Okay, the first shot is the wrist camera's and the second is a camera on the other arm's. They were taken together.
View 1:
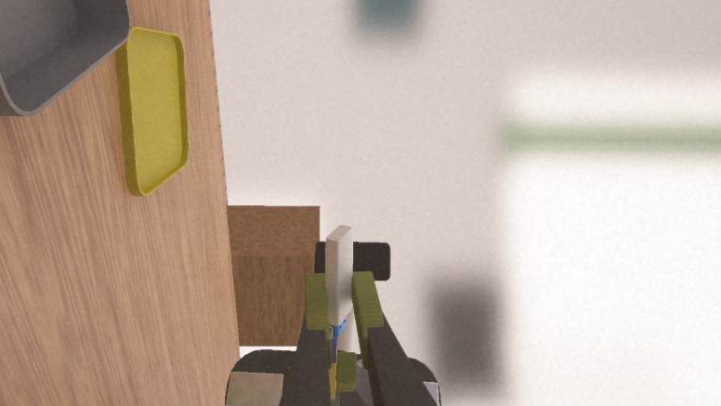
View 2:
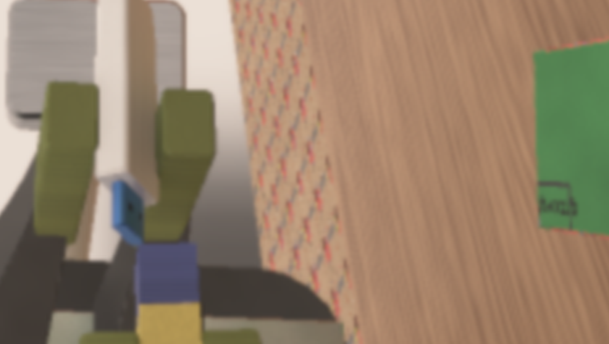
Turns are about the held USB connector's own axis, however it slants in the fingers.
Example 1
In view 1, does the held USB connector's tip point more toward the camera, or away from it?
away
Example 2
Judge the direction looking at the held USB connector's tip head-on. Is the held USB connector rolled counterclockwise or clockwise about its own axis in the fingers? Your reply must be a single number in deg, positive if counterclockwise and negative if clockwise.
30
